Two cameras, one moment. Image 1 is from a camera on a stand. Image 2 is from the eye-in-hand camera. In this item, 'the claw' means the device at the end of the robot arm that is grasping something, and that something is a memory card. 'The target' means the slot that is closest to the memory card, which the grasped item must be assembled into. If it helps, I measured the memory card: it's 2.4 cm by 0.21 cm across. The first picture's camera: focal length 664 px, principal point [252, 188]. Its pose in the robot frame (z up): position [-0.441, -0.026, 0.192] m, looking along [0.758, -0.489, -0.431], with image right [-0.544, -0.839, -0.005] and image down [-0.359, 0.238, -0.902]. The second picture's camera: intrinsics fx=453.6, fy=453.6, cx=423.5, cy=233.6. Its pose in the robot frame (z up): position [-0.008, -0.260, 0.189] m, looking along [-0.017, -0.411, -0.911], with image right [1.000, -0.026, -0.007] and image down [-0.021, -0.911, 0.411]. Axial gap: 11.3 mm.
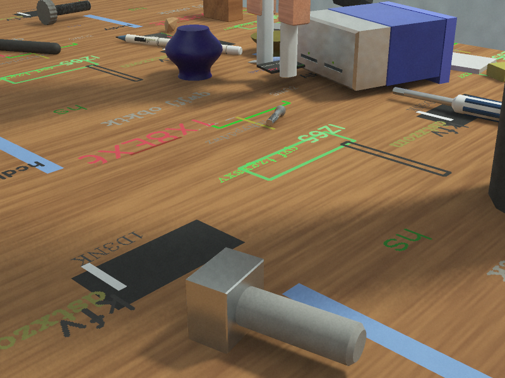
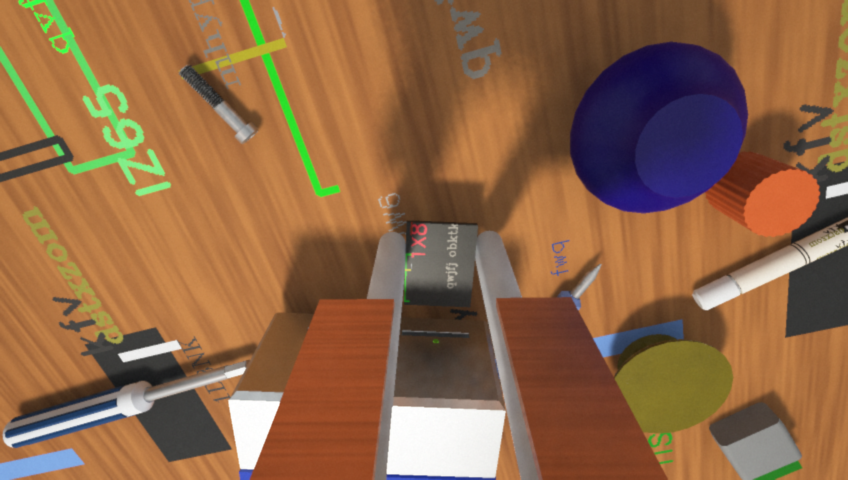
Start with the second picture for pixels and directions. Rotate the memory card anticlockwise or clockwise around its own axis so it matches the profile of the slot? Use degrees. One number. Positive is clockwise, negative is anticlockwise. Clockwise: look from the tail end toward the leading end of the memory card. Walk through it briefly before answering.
Across its leading end, its midline runs from [404, 303] to [470, 306]
Matched to the slot, that would run from [404, 303] to [470, 306]
So it's rolled about 0°
Answer: 0
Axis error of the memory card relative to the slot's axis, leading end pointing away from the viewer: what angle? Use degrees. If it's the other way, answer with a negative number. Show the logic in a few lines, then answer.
Leading end at [437, 304]
30 mm back along its center line: [441, 228]
If it were straight, that would be at [442, 229]
The difference has a component of 1.2 px away from the viewer
At about 1.18 px/mm, that's 1.2 / 1.18 = 1.0 mm
Its tail end leans asin(1.0 / 30) = 2° that way, so its leading end points toward the viewer
Answer: -2
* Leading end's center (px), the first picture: [297, 62]
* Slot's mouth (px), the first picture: [308, 58]
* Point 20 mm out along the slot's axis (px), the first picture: [288, 61]
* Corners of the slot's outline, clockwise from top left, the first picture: [300, 53], [317, 60], [317, 63], [300, 56]
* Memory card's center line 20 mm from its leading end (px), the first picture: [276, 66]
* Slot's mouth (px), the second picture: [435, 334]
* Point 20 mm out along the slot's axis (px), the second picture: [438, 287]
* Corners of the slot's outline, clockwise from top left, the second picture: [402, 330], [468, 333], [468, 337], [402, 334]
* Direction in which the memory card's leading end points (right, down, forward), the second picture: [-0.04, 0.92, 0.38]
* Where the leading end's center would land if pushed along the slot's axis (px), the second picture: [435, 330]
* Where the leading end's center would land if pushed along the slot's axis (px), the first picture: [308, 60]
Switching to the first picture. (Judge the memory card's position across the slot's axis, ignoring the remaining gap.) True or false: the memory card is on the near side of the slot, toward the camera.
False
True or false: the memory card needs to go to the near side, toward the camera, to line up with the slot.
True
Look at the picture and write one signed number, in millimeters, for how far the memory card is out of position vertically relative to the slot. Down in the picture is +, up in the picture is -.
+2.2 mm
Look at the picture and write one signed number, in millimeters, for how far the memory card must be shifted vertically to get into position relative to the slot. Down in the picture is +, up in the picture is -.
-2.2 mm
